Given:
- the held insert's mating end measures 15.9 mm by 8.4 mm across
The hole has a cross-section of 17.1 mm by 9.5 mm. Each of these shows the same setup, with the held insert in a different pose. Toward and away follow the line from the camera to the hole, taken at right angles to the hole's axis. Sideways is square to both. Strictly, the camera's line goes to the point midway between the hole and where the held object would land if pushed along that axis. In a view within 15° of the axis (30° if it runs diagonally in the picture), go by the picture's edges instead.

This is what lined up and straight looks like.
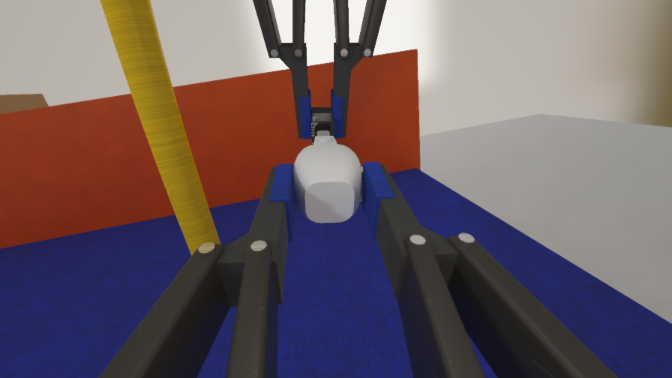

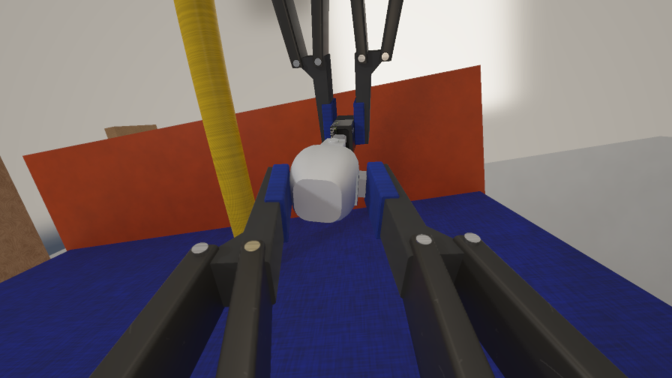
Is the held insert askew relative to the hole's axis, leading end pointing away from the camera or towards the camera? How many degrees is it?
towards, 2.1°
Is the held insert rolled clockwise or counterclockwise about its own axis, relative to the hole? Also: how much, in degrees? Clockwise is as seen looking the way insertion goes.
clockwise, 4.5°
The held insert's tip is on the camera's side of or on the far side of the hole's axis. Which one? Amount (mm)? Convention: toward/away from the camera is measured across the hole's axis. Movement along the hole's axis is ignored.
0 mm
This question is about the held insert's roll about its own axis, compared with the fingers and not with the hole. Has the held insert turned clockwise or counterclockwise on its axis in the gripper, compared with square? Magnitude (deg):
0.0°

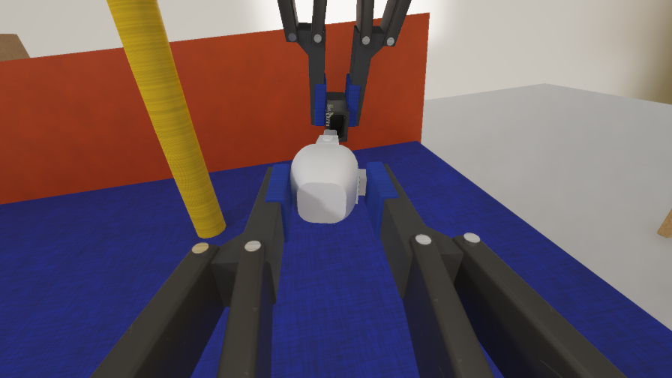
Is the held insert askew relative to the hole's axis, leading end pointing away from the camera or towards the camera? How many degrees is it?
away, 7.9°
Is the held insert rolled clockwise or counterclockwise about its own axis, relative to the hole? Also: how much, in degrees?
counterclockwise, 2.3°
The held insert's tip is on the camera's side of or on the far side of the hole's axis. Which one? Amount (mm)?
far side, 4 mm
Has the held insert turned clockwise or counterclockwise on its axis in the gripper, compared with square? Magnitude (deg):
clockwise, 0.4°
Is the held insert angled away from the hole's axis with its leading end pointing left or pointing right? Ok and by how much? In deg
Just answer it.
right, 5.1°

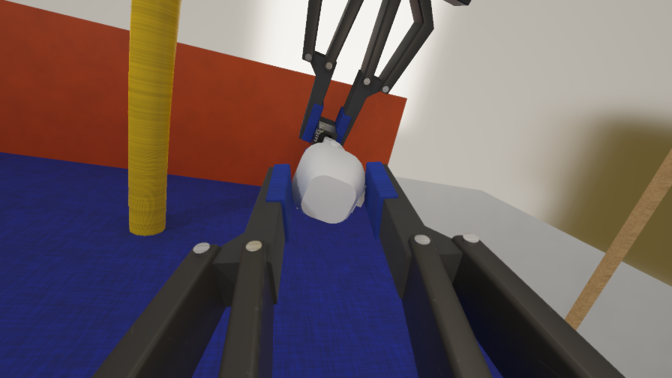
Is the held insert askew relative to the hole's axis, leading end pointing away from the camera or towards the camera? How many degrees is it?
away, 3.3°
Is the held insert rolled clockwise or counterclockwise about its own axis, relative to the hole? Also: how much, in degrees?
clockwise, 2.8°
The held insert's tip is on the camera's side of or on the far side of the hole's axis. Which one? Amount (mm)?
camera's side, 5 mm
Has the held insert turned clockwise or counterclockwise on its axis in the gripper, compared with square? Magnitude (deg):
clockwise, 23.8°
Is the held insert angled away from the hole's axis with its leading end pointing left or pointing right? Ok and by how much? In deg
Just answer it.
right, 1.0°

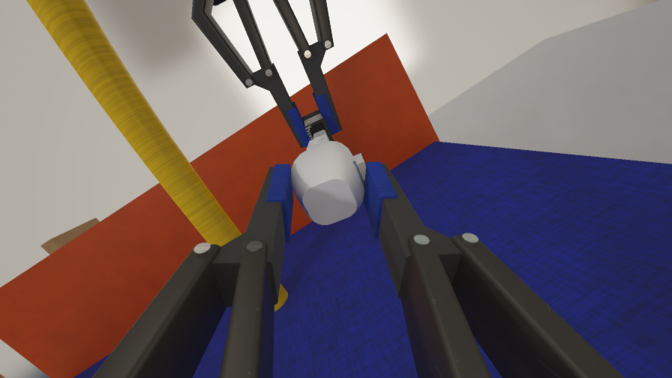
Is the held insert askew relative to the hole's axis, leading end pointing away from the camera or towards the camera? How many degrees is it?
towards, 3.9°
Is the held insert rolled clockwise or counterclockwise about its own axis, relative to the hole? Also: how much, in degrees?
counterclockwise, 0.9°
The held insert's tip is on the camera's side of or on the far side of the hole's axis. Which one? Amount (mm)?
0 mm
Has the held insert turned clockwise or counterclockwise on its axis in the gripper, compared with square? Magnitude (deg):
counterclockwise, 23.4°
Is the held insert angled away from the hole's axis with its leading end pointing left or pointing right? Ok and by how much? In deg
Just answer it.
right, 6.6°
